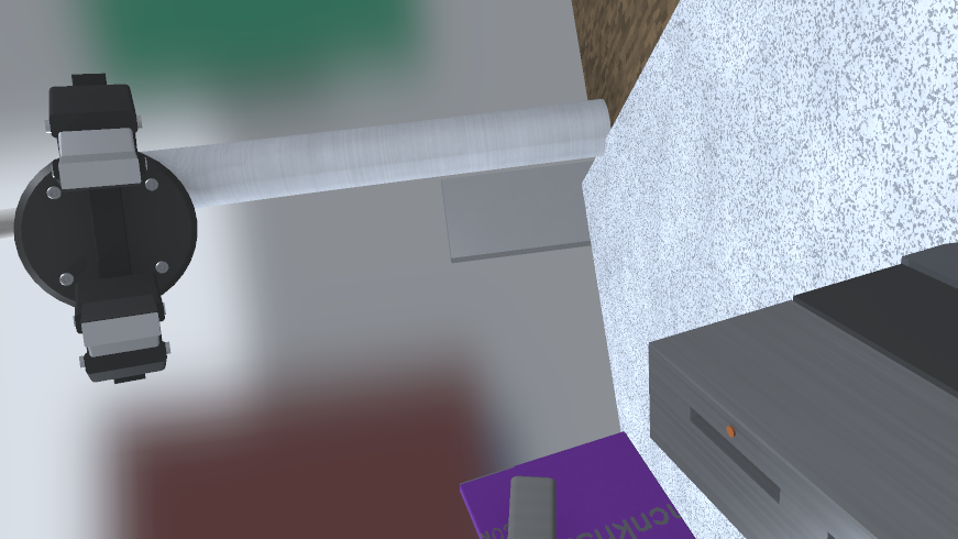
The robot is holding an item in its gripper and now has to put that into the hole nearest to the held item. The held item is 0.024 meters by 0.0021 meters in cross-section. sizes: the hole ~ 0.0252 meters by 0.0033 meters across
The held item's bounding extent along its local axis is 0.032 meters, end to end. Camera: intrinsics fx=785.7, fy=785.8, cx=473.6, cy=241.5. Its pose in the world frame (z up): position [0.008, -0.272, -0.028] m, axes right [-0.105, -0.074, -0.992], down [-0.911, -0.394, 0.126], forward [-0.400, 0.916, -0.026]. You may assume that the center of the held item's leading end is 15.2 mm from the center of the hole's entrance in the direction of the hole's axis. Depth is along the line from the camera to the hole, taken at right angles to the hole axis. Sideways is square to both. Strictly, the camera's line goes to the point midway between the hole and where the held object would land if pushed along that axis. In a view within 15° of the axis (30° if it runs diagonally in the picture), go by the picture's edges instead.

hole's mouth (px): [731, 451]
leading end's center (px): [658, 486]
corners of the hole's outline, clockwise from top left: [690, 406], [780, 488], [779, 504], [690, 420]
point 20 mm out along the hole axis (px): [631, 486]
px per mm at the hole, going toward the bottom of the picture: 6.0
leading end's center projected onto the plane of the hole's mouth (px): [733, 459]
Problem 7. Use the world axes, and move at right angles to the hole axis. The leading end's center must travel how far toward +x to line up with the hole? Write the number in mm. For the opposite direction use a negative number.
1.2
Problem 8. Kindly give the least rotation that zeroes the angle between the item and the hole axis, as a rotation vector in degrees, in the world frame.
[1, 0, 0]
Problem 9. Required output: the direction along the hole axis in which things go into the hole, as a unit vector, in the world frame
[0.00, 0.27, -0.96]
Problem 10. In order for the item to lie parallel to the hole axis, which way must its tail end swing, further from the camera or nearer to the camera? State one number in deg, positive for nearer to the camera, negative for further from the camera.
0
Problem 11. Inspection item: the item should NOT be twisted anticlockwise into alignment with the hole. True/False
False
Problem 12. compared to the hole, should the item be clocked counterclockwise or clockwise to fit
counterclockwise
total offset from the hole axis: 1.4 mm
